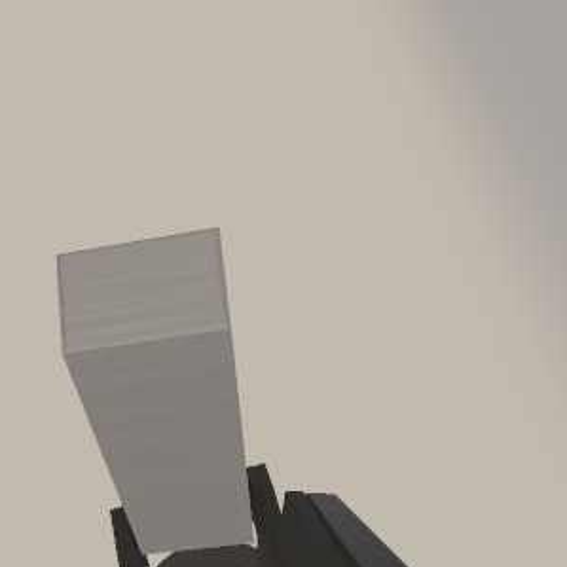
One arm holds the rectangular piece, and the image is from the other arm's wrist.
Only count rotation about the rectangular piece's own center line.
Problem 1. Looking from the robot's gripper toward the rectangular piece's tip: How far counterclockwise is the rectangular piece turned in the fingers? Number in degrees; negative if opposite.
11
